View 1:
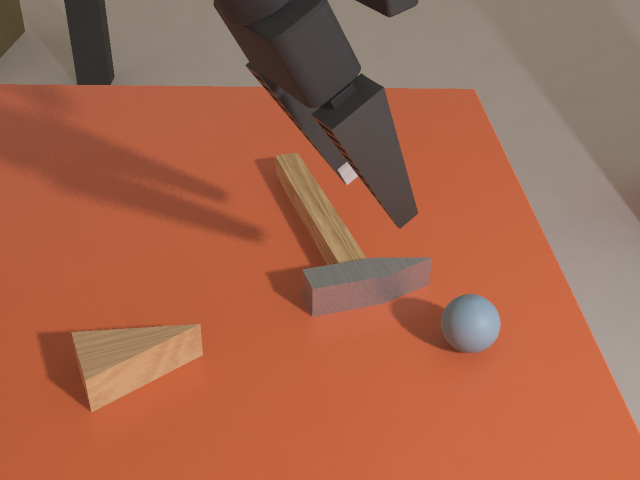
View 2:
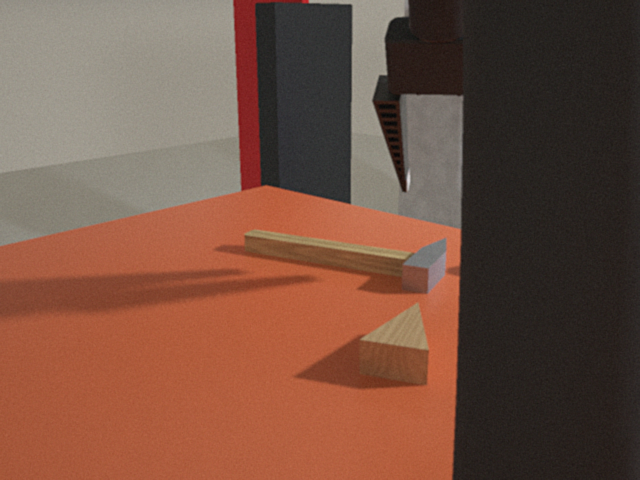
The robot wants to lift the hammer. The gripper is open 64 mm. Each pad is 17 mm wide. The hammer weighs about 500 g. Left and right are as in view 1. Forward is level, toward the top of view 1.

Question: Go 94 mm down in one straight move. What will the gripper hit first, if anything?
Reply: The hammer
